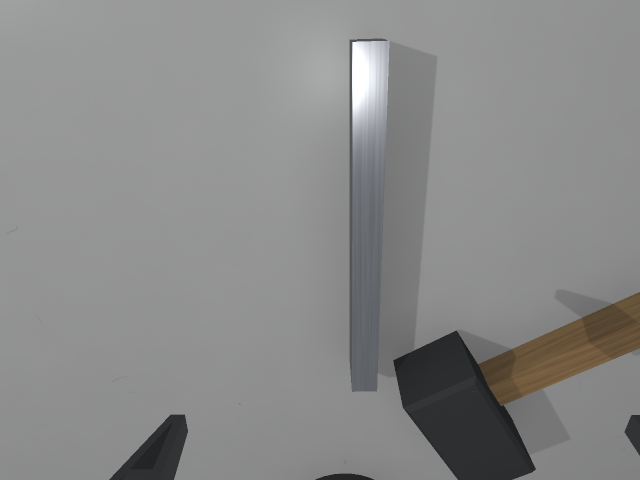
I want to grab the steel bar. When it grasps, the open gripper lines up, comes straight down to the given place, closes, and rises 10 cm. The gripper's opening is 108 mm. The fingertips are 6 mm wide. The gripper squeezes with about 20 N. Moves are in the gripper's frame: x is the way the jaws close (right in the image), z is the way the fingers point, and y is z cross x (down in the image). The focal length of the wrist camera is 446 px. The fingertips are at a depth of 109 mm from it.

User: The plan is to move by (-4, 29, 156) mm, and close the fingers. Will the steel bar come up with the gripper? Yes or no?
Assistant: Yes

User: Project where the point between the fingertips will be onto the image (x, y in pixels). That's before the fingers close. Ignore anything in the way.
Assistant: (351, 243)

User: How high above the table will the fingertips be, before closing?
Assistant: 19 mm
